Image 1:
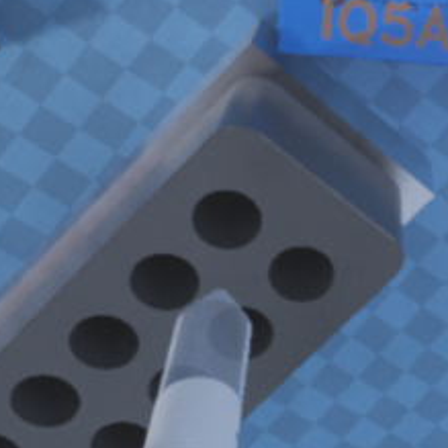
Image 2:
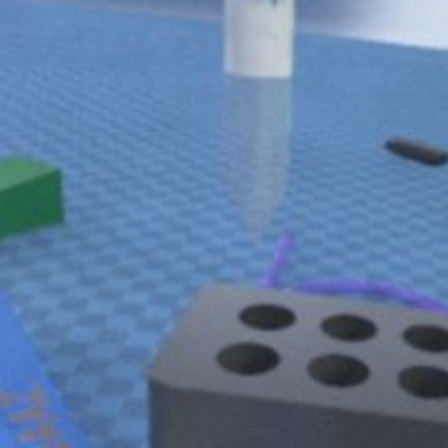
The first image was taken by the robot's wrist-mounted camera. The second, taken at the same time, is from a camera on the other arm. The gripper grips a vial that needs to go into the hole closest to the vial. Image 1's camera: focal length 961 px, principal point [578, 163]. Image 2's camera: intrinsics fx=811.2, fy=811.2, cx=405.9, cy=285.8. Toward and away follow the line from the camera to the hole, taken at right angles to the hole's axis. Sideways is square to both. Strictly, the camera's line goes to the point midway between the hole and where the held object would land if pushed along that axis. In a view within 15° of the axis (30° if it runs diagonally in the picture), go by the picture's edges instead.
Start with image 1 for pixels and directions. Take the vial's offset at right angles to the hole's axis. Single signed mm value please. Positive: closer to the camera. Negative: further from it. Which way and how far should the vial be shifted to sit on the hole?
1

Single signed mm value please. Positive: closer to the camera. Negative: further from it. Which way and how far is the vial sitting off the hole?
-1

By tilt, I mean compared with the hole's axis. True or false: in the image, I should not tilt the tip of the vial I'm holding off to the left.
True

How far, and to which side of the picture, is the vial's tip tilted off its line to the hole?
3° to the left
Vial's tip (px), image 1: [219, 296]
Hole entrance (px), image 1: [227, 220]
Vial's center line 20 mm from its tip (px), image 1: [206, 365]
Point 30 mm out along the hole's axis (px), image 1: [200, 302]
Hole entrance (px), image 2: [248, 358]
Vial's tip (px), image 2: [255, 236]
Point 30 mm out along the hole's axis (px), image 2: [254, 219]
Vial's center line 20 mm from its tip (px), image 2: [257, 132]
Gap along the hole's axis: 25 mm
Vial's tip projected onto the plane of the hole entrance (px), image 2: [250, 351]
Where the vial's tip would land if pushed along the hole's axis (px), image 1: [239, 227]
